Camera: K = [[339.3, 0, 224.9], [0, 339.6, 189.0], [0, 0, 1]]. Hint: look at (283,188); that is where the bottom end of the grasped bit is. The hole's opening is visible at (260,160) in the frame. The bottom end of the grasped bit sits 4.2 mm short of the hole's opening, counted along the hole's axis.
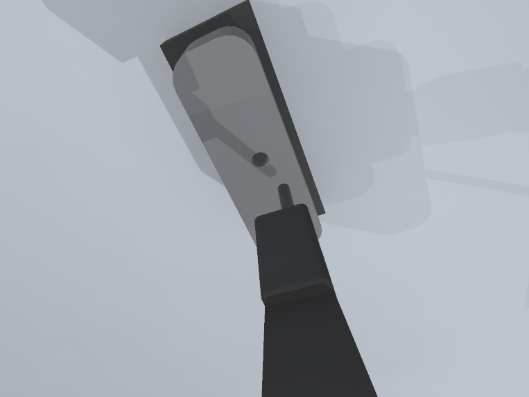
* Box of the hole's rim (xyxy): [252, 152, 268, 167]
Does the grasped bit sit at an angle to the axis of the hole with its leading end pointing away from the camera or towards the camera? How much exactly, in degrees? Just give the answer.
Away, 3 degrees
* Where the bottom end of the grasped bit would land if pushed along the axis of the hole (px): (281,180)
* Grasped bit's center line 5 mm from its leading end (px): (285,197)
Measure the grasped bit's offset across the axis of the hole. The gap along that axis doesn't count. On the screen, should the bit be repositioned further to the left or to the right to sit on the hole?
It should be repositioned further to the left.
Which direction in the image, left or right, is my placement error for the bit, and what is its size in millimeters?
Right, 5 mm
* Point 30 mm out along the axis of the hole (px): (269,225)
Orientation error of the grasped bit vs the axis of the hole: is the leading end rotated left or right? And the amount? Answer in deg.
0 degrees
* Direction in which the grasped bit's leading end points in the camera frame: [0.04, -0.49, 0.87]
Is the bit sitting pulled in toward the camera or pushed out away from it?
Pushed out away from the camera, 8 mm.
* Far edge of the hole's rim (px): (261,167)
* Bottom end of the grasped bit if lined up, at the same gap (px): (261,167)
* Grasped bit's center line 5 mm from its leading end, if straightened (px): (285,197)
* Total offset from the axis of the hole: 10 mm
